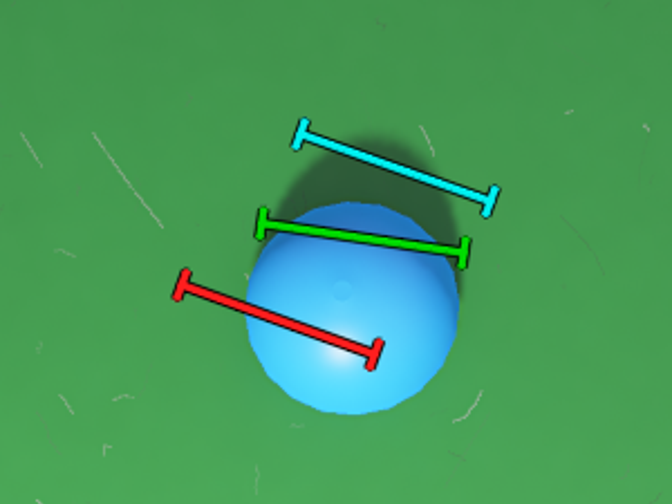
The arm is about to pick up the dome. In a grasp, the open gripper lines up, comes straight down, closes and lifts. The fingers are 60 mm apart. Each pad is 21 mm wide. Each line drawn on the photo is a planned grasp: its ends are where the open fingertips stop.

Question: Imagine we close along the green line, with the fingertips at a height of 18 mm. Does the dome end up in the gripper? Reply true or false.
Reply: false
